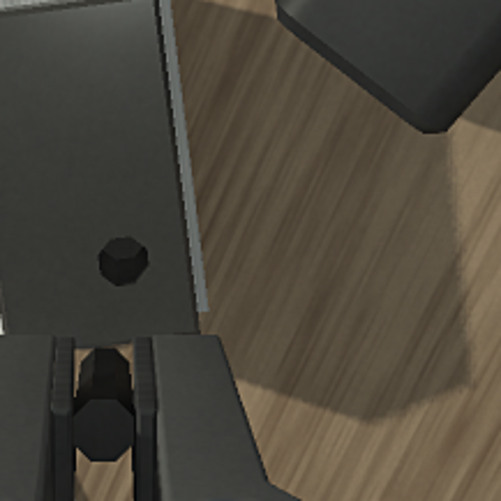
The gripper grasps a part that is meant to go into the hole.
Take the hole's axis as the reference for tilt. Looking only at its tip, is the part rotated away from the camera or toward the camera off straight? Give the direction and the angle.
Away from the camera, 9°
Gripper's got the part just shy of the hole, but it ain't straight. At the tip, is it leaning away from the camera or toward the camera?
Away
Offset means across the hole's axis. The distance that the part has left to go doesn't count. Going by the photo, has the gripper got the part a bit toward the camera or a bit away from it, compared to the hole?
A bit away from the camera, 13.8 mm.
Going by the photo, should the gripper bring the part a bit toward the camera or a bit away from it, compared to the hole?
A bit toward the camera, 13.8 mm.
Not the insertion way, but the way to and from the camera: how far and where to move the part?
13.8 mm closer to the camera
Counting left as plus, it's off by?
3.3 mm
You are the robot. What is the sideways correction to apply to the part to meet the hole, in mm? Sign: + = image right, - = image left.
+3.3 mm
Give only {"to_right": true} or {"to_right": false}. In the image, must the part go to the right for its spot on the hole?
{"to_right": true}
